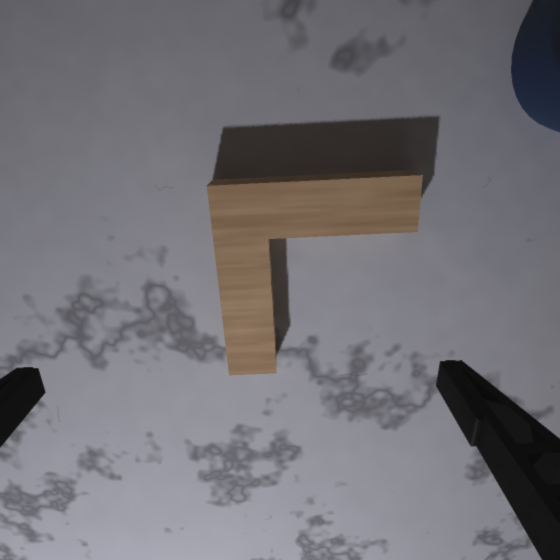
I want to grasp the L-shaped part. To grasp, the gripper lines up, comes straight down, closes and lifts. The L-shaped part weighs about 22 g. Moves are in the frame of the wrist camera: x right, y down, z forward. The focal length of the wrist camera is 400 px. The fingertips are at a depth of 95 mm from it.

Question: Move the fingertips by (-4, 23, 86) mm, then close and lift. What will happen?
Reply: The fingers miss it, and close on air.

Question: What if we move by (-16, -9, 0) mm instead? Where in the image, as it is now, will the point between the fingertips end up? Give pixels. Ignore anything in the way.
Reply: (174, 338)

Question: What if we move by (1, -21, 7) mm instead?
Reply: (246, 286)

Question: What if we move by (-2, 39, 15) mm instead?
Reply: (236, 505)

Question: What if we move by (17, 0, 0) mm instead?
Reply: (310, 376)

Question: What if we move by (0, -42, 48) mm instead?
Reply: (253, 227)

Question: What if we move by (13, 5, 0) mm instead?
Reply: (292, 399)
